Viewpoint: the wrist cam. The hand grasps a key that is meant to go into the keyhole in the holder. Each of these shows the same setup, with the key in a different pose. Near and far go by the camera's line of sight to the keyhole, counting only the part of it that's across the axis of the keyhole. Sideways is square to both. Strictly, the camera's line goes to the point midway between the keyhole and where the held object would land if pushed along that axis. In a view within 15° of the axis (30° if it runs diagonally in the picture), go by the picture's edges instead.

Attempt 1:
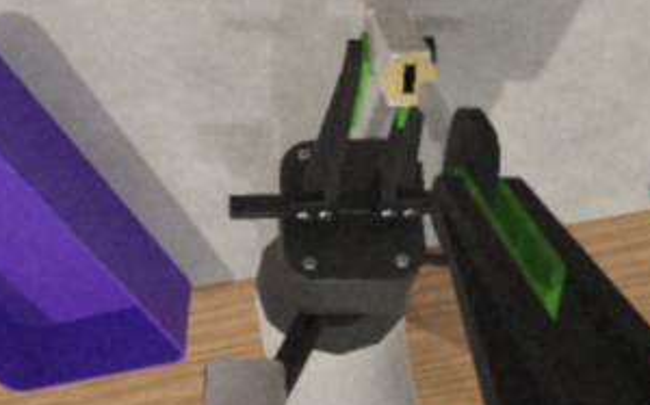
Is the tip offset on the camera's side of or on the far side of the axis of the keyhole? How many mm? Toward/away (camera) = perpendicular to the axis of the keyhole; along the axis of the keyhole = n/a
3.6 mm to the camera's side
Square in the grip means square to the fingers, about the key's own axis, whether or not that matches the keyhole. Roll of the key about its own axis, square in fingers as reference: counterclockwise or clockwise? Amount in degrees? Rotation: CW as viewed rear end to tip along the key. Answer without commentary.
2° clockwise
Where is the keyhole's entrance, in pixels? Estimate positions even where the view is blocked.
(409, 78)
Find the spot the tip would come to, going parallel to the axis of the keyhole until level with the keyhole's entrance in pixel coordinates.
(408, 64)
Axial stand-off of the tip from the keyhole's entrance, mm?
18.8 mm

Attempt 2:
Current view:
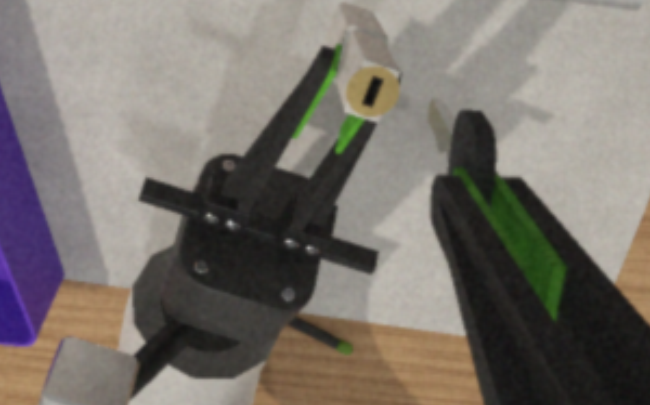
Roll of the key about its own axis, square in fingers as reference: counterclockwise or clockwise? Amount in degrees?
0°
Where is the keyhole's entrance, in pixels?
(372, 91)
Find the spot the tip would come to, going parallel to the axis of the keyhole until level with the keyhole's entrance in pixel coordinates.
(418, 86)
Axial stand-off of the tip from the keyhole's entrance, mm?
19.9 mm

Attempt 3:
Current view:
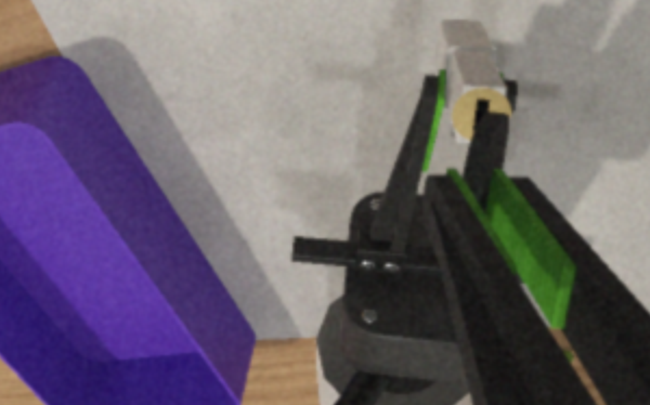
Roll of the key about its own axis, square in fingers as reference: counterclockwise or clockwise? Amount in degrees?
0°
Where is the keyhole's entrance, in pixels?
(481, 115)
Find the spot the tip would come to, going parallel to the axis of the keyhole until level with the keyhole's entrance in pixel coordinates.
(517, 108)
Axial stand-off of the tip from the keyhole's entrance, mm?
8.6 mm

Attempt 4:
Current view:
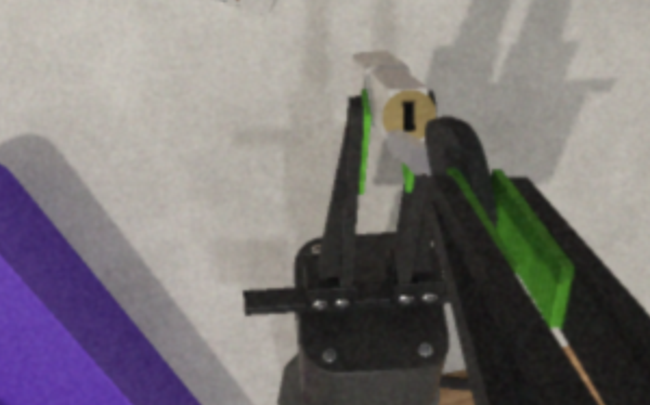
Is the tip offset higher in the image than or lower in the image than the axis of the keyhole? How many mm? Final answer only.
3.1 mm lower
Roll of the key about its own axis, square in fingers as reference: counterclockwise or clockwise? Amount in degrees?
16° counterclockwise
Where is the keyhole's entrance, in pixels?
(408, 116)
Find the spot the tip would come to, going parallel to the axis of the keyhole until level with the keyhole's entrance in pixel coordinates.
(380, 128)
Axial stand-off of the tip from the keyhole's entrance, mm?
Unclear when looking along the axis: probably 0 to 23 mm. A side view would help.

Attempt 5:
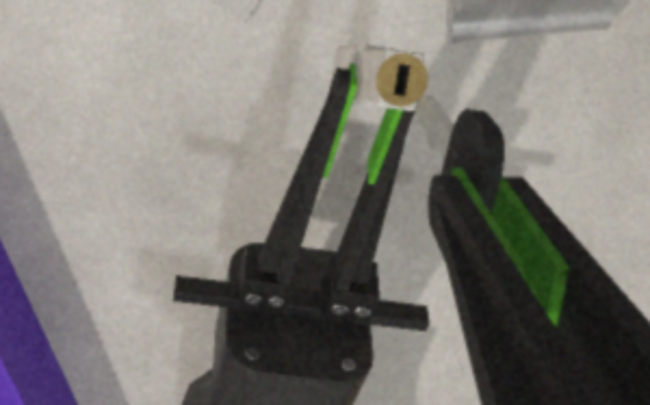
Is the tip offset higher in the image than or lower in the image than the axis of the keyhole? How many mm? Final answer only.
5.1 mm lower
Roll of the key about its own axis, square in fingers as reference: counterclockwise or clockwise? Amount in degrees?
7° clockwise
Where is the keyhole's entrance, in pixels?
(401, 80)
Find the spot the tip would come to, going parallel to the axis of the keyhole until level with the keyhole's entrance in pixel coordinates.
(399, 101)
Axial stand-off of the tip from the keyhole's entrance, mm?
Unclear when looking along the axis: probably 3 to 26 mm. A side view would help.
